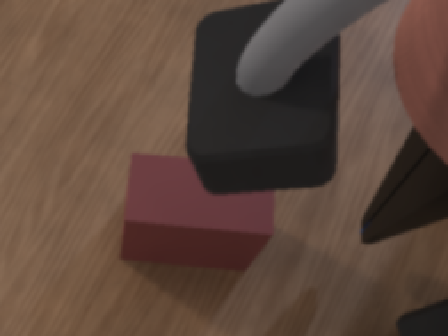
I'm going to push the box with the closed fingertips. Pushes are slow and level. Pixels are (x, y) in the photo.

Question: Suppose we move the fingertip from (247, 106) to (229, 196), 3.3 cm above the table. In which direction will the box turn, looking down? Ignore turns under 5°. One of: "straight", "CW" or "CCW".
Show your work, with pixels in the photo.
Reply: In the photo, it goes mostly down.
The center of mass is at (192, 216). Projected to the push's height, it's at (196, 205).
The push's line passes right of the center of mass.
Pushing down, right of the center of mass, turns it clockwise.
Answer: CW
